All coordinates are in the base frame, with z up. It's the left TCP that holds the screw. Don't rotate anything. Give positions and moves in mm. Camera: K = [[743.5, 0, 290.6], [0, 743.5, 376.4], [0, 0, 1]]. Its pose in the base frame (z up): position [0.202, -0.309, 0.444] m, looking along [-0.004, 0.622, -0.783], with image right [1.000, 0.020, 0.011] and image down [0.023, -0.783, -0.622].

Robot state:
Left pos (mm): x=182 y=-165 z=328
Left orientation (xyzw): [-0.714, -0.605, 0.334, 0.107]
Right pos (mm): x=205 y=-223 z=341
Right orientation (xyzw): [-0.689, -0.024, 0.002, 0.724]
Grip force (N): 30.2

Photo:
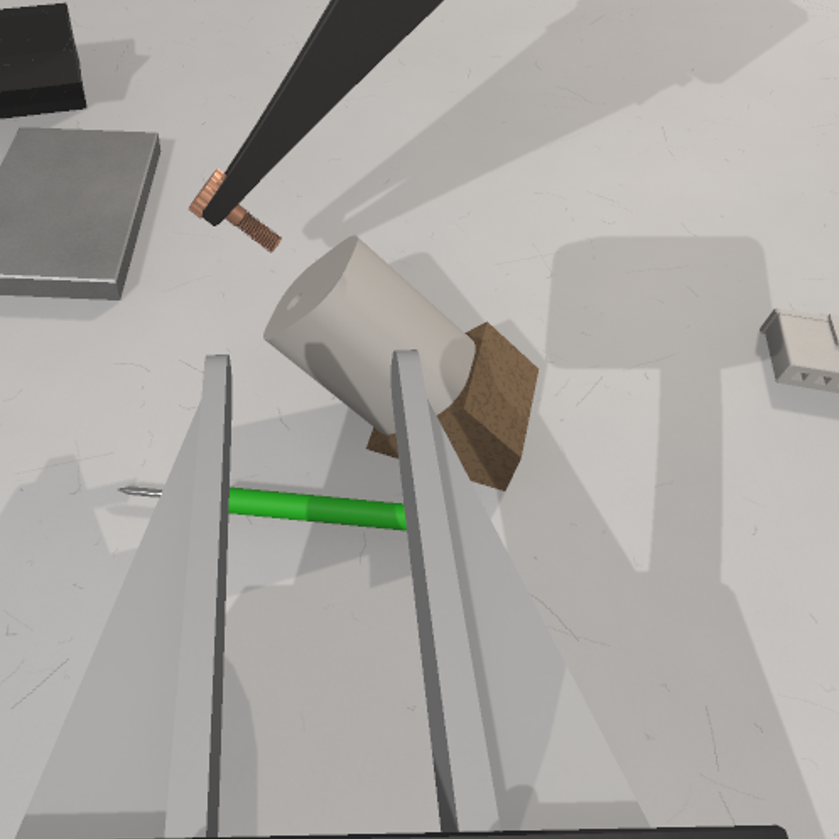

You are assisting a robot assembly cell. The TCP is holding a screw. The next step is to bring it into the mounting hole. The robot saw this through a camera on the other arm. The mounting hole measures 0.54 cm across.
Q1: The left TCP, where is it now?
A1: x=182 y=-165 z=328
